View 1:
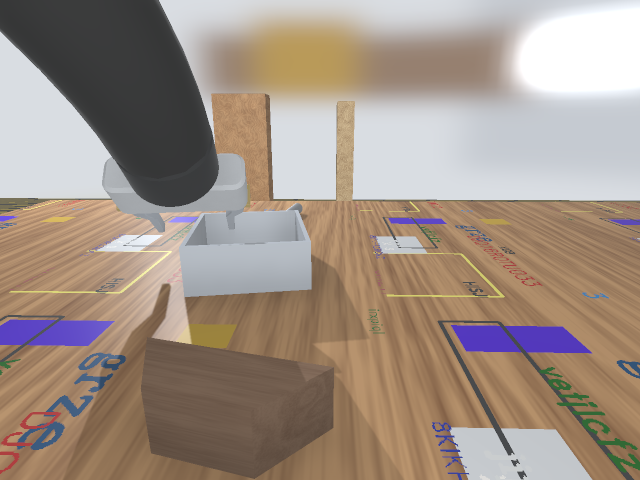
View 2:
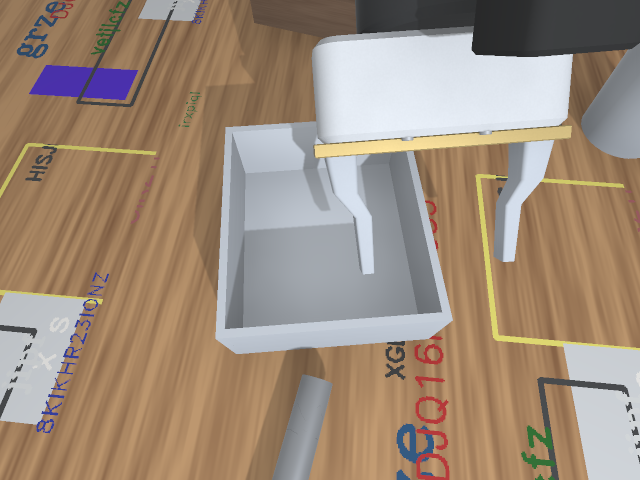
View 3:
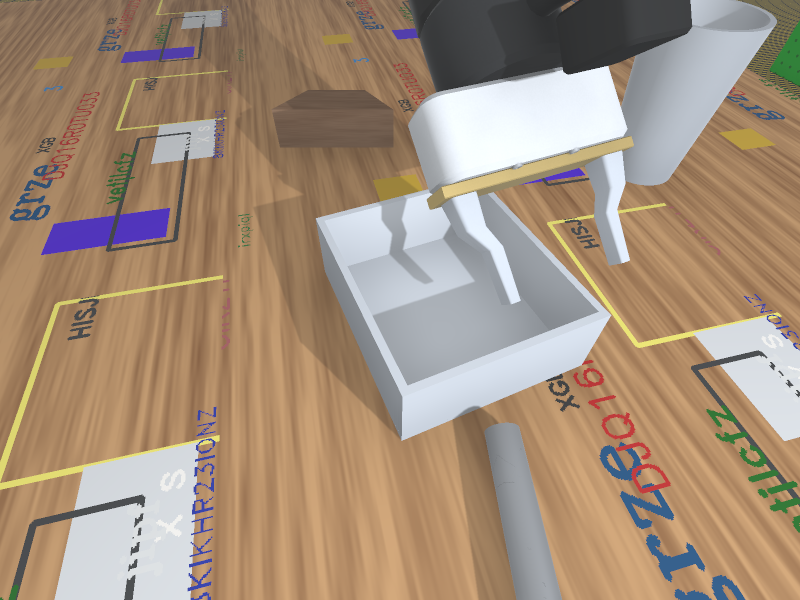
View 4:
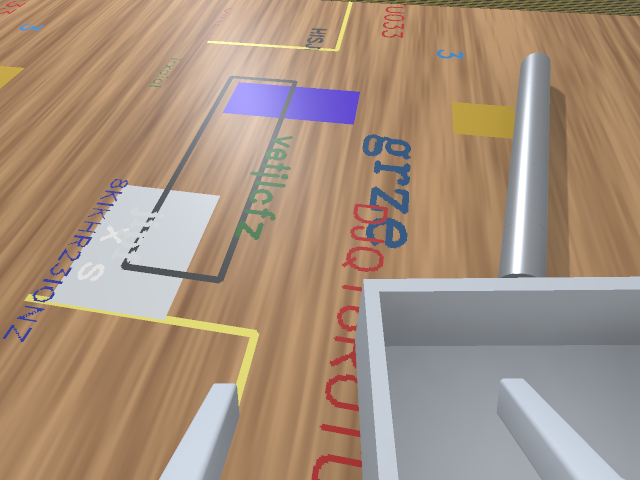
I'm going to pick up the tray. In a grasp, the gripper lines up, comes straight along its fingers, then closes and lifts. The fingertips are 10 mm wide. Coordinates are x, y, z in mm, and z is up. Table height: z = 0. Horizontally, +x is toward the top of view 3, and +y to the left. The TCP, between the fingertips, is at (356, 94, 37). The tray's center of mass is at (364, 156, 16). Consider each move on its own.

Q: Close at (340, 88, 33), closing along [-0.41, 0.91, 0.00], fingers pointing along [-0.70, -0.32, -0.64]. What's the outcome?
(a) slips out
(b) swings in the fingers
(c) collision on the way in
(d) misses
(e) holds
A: e

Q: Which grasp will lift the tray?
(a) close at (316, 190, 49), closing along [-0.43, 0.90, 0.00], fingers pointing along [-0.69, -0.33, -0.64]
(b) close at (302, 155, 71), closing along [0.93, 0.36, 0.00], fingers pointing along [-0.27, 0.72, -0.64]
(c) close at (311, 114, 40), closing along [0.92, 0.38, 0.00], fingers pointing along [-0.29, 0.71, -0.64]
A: (c)

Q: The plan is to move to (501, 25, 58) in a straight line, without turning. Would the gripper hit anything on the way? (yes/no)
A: yes

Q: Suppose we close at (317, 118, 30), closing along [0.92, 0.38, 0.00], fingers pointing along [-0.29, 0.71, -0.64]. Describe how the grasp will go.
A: It's held firmly, and lifts cleanly.

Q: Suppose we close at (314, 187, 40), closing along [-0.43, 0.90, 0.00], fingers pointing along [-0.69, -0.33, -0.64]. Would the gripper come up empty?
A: No

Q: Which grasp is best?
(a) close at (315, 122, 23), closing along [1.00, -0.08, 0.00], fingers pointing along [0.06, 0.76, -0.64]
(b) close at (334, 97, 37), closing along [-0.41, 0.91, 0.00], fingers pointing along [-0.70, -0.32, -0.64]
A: (b)

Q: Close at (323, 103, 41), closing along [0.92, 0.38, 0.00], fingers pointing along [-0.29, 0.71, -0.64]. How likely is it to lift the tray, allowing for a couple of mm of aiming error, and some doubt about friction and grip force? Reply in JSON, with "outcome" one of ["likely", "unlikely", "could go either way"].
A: {"outcome": "likely"}
